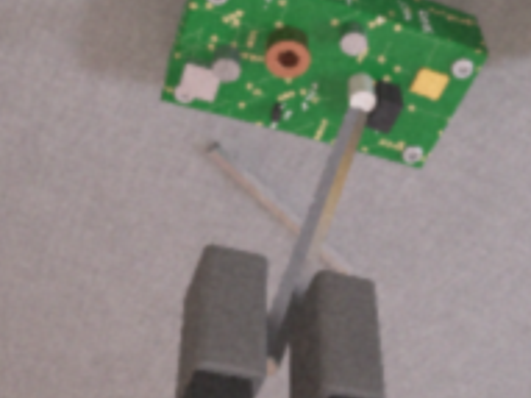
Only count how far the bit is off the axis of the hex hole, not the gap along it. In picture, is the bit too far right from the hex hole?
Yes
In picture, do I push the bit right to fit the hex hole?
No
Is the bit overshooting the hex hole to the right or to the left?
right
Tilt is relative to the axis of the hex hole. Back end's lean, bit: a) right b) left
b
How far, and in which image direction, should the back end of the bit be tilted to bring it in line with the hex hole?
15° to the right
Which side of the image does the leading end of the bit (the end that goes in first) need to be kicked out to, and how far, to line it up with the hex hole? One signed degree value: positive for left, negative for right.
15°
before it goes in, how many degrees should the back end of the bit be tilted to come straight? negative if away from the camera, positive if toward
-5°
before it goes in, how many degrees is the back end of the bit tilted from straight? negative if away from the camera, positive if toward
+5°
